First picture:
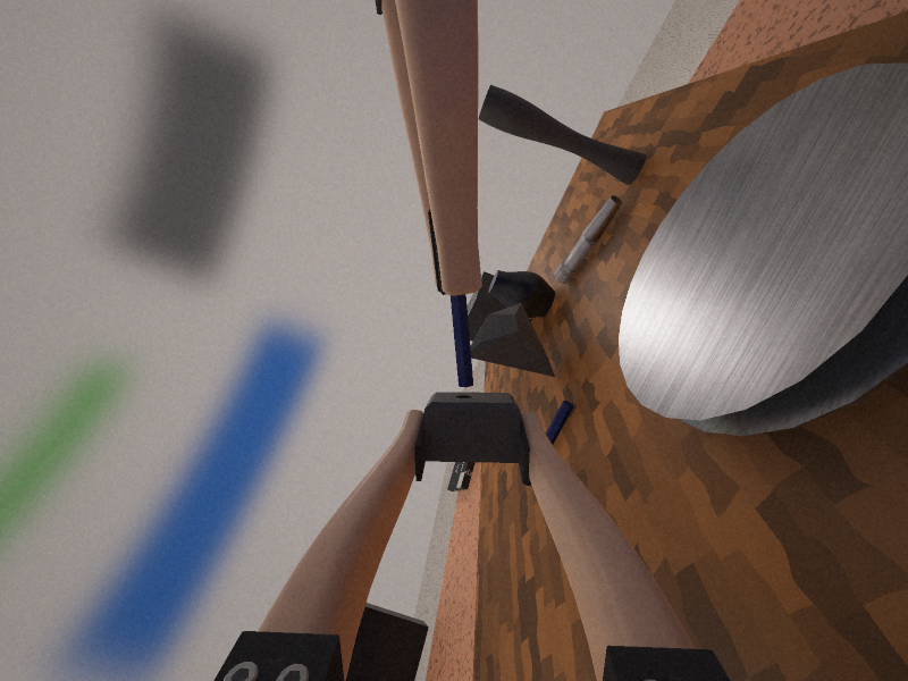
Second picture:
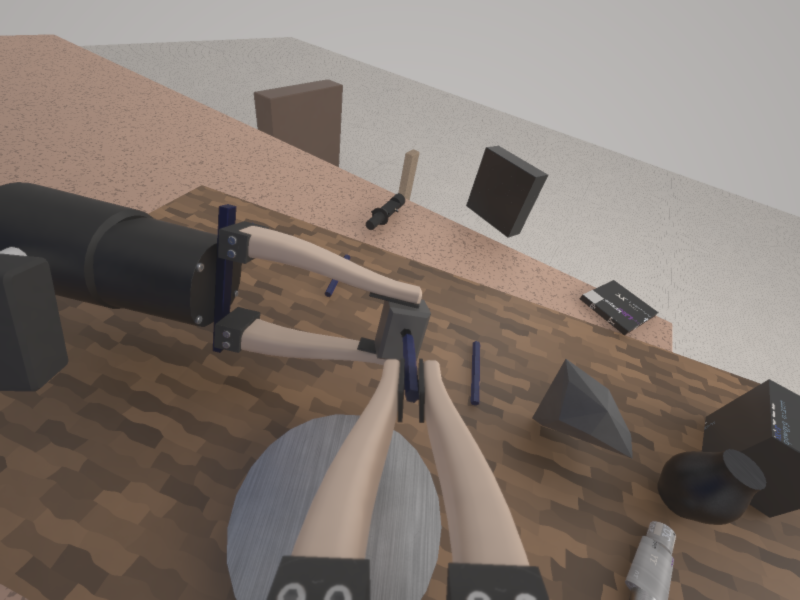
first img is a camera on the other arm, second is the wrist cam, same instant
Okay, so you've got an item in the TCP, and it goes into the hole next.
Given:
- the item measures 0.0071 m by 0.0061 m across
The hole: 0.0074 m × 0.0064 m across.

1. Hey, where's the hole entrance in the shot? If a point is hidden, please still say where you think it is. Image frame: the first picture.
(463, 396)

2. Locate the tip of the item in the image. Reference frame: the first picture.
(466, 384)

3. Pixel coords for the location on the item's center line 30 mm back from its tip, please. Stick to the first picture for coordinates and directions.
(459, 313)

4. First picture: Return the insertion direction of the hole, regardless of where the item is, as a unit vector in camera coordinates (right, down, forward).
[0.00, 1.00, 0.05]

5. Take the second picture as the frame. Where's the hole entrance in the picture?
(406, 333)

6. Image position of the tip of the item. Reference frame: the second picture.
(408, 339)

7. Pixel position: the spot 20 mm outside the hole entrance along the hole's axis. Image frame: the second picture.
(411, 351)

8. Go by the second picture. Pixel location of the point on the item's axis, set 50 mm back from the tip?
(411, 382)

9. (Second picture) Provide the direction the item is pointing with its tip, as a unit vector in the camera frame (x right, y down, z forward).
[-0.01, -0.30, 0.95]

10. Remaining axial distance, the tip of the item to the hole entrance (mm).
5.0 mm

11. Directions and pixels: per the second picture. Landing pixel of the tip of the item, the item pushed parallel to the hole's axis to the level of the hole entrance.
(406, 335)

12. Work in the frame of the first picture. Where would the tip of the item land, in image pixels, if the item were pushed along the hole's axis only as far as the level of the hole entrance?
(466, 396)

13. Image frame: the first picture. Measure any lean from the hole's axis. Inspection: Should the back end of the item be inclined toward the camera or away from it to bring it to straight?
The back end should be inclined 9° away from the camera.

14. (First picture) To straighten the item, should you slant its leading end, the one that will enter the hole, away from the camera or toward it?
toward

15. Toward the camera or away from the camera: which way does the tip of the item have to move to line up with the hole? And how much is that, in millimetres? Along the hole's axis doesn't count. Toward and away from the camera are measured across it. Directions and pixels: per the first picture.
Toward, 0.8 mm

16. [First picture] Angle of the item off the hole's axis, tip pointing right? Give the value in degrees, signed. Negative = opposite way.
5

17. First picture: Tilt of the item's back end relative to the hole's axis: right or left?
Left

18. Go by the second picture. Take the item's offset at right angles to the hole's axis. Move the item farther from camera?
No
